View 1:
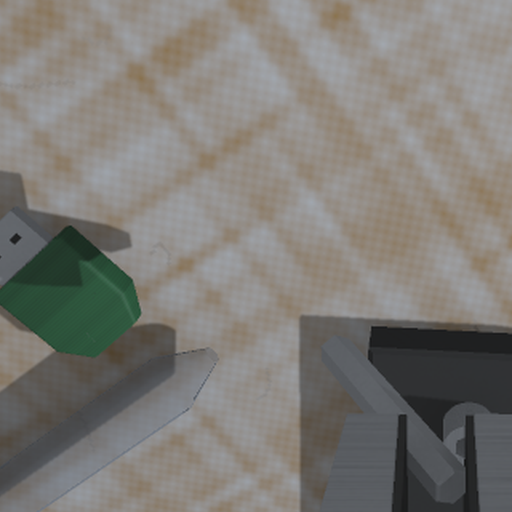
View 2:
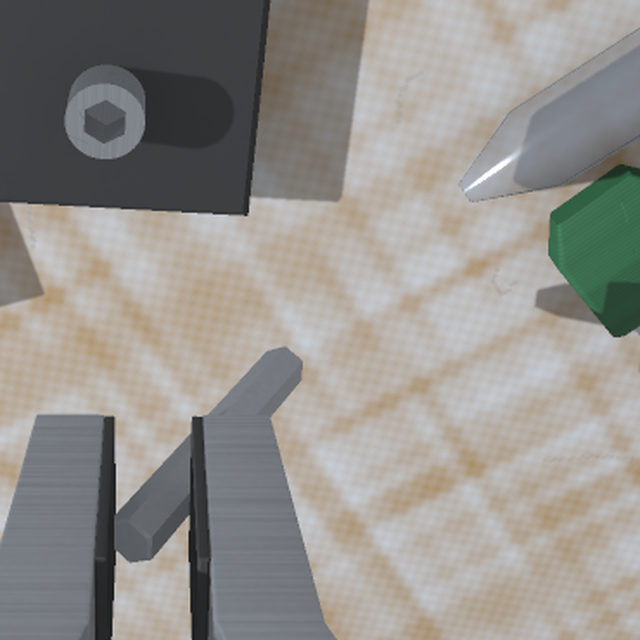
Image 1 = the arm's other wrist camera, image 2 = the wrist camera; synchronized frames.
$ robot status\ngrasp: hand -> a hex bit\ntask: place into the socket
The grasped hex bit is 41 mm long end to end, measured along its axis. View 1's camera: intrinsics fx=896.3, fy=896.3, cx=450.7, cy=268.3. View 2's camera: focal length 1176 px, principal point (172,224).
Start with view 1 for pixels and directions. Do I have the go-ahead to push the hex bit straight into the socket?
Not yet. Swing the hex bit's tail end 29 degrees left, pivoting on its tip. Twist it 3 degrees clockwise, as seen from its tail end. Shift the hex bit 26 mm right and 28 mm away from the camera. Then push it straight in.
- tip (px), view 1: (334,348)
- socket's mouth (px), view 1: (469,447)
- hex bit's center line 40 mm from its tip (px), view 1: (450,484)
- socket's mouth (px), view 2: (104,122)
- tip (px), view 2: (285,364)
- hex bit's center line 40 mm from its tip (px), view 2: (132,537)
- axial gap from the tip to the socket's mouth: 12 mm
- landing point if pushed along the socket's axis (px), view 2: (276,319)
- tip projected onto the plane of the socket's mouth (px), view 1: (341,315)
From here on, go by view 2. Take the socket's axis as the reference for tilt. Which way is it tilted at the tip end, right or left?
right
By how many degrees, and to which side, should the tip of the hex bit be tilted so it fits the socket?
29° to the left
